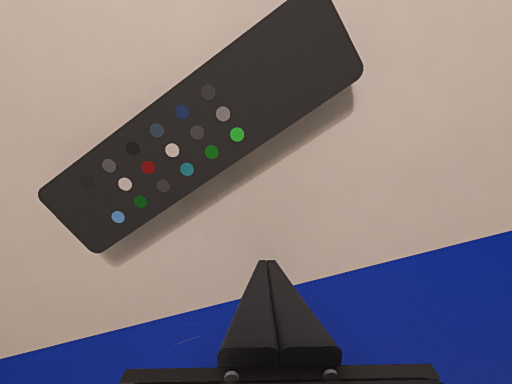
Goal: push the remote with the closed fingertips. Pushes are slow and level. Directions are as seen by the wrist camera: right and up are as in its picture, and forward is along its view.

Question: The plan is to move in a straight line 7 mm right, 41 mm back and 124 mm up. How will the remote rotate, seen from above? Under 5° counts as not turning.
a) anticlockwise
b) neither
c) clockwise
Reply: a
